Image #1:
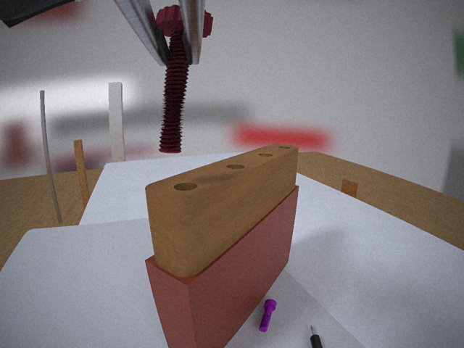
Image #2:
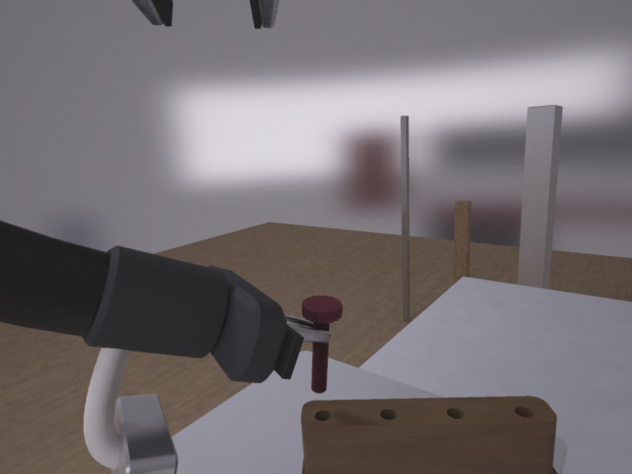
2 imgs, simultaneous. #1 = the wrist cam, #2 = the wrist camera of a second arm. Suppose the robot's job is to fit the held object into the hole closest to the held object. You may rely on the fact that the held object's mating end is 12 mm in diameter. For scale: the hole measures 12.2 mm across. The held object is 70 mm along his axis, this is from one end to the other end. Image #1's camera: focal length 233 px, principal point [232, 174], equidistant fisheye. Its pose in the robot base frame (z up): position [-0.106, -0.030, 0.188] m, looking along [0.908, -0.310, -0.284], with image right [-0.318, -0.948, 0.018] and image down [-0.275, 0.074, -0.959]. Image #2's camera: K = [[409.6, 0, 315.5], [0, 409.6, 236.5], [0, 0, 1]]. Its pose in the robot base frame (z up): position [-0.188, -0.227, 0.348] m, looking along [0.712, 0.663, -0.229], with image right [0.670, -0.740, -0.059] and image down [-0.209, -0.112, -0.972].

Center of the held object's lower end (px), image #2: [318, 388]
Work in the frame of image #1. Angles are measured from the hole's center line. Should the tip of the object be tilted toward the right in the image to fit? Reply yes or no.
yes
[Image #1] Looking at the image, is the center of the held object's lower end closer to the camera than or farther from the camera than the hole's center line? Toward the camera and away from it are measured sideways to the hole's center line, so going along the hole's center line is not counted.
Farther
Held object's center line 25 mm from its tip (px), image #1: [173, 101]
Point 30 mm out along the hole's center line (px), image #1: [183, 126]
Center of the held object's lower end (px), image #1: [170, 151]
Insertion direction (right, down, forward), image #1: [-0.02, 0.96, 0.28]
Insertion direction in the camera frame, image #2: [0.06, 0.97, 0.23]
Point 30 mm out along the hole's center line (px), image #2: [320, 379]
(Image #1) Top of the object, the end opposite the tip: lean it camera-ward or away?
Camera-ward
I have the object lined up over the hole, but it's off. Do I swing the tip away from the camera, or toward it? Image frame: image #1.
Away from the camera.
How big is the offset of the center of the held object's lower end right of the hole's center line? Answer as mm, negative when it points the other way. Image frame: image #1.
-7.1
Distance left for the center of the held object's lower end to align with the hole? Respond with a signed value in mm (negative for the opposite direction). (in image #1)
-7.1
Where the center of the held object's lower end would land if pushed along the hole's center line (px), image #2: [320, 409]
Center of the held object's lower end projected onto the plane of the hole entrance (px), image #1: [171, 184]
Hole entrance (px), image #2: [323, 415]
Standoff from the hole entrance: 17.5 mm
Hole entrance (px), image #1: [185, 186]
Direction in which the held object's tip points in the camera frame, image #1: [-0.10, 0.97, 0.23]
